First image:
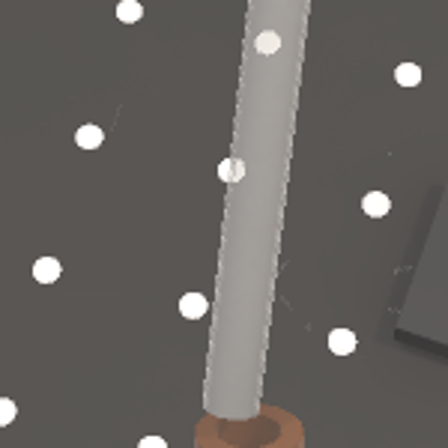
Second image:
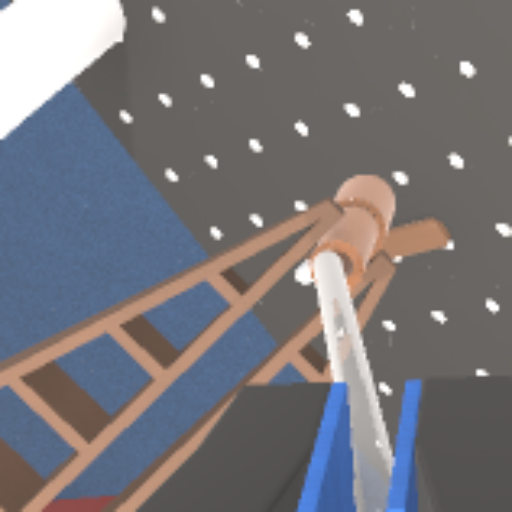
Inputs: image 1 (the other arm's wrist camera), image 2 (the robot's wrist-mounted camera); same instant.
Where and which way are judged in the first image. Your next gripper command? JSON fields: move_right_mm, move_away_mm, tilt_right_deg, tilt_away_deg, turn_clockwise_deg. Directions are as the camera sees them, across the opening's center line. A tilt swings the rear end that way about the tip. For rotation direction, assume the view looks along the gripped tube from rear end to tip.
{"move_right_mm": 1.7, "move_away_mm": 0.3, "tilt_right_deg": -6, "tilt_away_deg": -7, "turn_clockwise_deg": 0}
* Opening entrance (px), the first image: (249, 430)
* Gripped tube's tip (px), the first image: (230, 407)
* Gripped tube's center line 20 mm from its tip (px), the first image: (256, 192)
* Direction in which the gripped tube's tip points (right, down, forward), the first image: [-0.11, 0.94, 0.31]
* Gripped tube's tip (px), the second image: (327, 264)
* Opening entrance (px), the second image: (336, 267)
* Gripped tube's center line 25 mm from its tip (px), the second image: (334, 299)
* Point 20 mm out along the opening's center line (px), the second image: (323, 295)
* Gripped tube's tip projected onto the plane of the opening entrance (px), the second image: (328, 261)
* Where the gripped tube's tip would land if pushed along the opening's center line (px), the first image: (230, 432)
